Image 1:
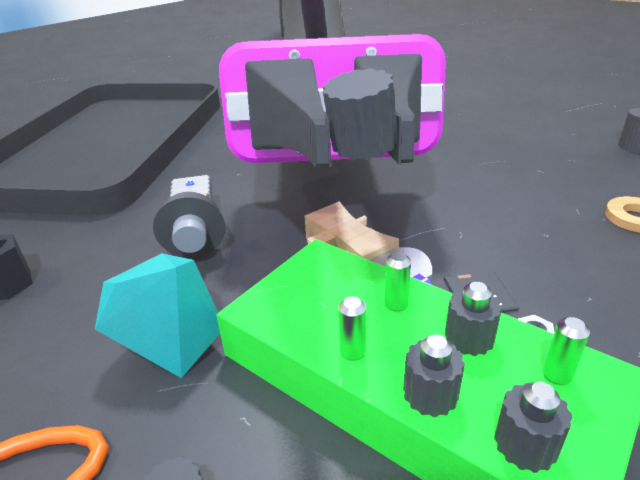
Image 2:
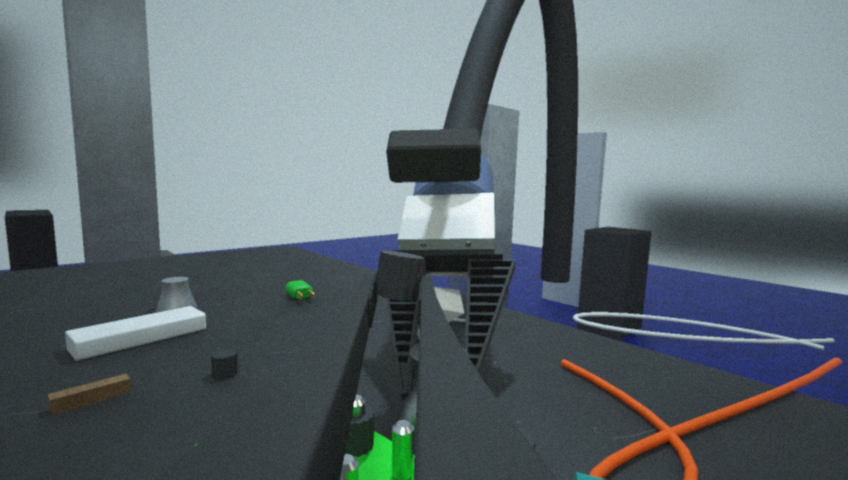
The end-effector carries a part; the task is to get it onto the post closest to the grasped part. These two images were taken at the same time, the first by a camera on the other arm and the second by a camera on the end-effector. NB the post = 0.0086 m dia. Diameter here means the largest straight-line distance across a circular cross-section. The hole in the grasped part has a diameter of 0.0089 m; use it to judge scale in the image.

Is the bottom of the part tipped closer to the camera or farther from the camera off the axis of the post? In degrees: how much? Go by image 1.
6° farther

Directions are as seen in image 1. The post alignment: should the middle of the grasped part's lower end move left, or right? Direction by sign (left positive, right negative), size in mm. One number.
3.6

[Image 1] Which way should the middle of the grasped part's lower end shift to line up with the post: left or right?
left
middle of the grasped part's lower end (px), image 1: (364, 142)
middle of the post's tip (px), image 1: (352, 302)
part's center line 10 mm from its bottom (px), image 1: (360, 105)
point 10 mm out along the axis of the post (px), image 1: (351, 276)
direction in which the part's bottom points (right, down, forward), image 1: [0.17, 0.75, 0.64]
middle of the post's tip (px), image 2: (403, 423)
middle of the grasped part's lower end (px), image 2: (395, 295)
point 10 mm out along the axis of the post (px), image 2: (403, 399)
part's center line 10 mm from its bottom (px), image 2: (400, 268)
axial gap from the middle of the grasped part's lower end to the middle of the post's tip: 51.6 mm
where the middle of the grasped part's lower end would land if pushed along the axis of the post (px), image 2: (393, 425)
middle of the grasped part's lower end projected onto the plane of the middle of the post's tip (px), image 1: (364, 299)

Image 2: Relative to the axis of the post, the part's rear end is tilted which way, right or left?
right

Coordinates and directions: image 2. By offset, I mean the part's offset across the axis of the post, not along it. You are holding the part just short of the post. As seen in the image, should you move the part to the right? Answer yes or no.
Yes
